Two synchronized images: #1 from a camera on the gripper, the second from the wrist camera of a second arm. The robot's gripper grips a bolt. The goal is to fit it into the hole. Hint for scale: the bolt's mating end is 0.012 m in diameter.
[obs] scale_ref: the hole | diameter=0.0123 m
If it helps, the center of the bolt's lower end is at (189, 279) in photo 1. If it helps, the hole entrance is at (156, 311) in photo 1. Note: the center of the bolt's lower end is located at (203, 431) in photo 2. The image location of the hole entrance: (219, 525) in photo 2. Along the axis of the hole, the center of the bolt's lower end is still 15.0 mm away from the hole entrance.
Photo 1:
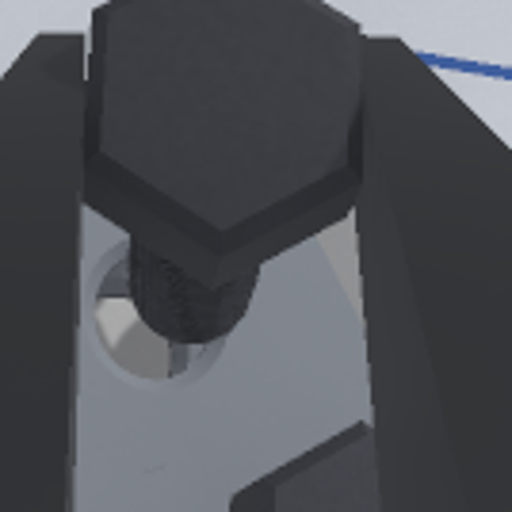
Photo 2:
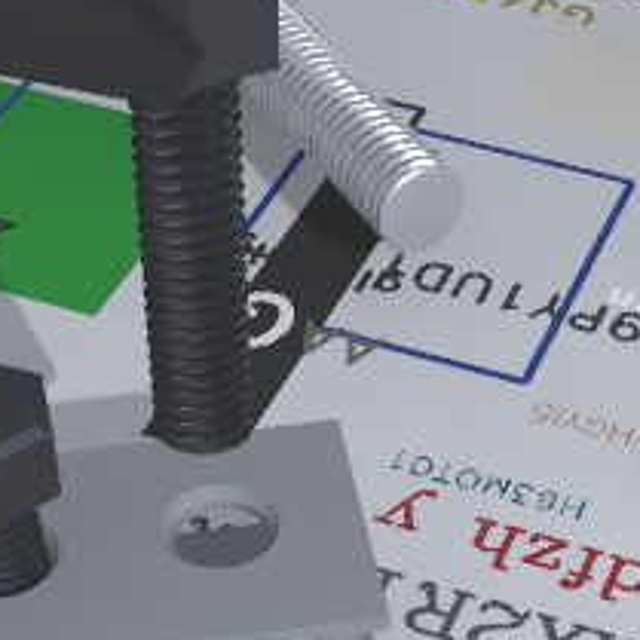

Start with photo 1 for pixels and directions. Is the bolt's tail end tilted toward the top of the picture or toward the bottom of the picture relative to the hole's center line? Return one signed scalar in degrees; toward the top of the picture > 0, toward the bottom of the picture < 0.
-2
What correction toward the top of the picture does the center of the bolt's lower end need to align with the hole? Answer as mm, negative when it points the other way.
+0.7
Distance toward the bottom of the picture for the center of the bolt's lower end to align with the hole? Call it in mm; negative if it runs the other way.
-0.7
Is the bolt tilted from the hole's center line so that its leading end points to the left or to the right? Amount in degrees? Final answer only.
right, 11 degrees
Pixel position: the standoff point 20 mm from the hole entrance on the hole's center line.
(205, 256)
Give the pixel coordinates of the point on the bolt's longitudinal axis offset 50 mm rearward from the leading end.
(221, 108)
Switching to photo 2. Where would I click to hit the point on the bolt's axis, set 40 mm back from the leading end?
(184, 93)
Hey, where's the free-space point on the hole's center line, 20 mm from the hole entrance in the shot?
(205, 401)
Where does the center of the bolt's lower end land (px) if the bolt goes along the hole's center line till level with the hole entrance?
(215, 523)
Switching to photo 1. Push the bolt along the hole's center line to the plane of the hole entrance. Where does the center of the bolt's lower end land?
(153, 318)
